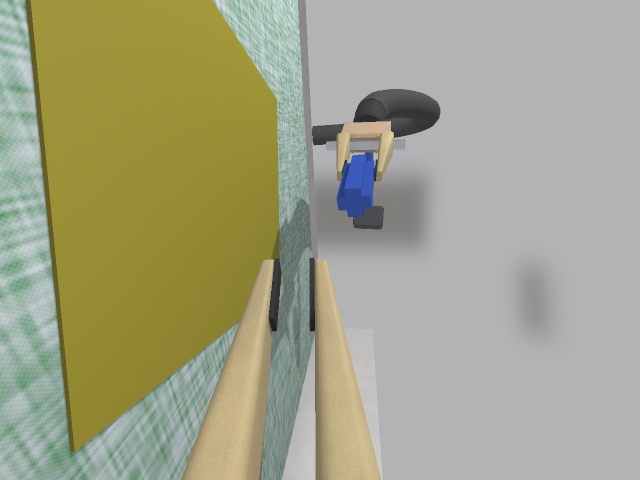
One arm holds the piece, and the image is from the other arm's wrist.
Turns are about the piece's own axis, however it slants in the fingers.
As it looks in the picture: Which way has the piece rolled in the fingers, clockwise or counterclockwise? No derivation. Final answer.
counterclockwise
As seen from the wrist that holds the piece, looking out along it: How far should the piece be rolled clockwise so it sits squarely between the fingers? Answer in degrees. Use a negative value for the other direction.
-5
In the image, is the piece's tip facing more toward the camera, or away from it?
toward
